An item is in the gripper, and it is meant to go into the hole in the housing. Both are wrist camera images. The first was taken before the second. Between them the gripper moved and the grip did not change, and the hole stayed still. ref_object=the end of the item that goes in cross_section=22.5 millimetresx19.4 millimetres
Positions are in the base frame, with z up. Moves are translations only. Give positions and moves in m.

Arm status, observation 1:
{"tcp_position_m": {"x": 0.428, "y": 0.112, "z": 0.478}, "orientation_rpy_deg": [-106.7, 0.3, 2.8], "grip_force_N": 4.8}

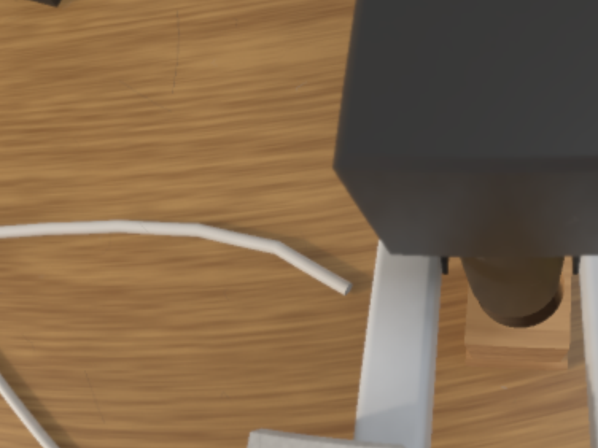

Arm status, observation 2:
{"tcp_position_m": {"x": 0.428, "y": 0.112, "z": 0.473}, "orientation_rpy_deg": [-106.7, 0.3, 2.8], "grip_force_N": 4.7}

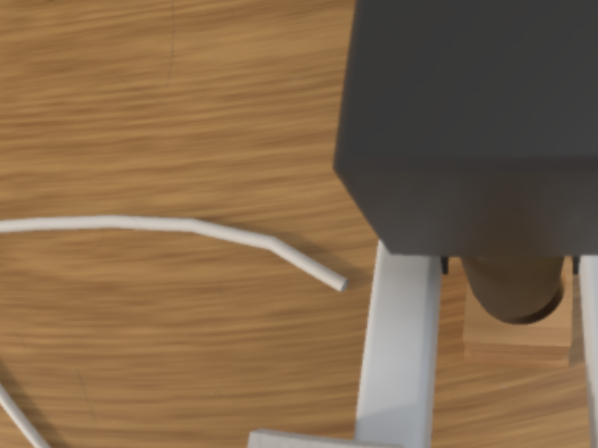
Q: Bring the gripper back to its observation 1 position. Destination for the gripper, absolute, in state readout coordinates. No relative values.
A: {"x": 0.428, "y": 0.112, "z": 0.478}
